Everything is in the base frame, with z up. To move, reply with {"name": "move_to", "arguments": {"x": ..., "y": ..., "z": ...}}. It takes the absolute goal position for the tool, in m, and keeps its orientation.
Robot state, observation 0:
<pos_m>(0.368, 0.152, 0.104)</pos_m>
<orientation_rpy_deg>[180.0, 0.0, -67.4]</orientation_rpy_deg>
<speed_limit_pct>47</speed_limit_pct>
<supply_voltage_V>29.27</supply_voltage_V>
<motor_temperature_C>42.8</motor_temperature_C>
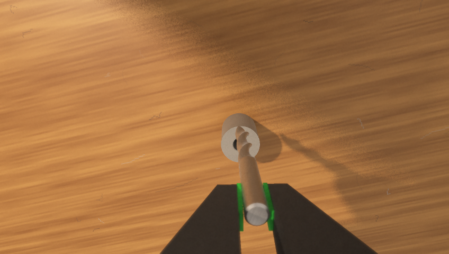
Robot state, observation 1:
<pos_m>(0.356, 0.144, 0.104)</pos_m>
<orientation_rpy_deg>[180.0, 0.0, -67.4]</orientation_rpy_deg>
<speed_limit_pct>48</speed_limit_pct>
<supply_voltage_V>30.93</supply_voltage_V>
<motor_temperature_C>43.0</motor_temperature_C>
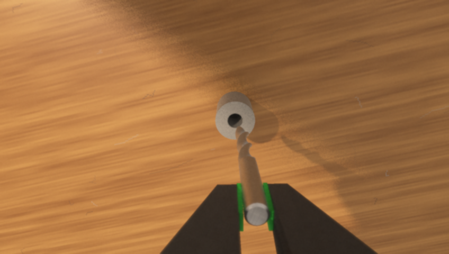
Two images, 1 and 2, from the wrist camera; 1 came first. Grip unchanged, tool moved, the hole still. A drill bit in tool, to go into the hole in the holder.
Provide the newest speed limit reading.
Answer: 48%
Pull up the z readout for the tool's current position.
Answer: 0.104 m
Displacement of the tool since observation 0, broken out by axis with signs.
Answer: (-0.012, -0.008, 0.000)
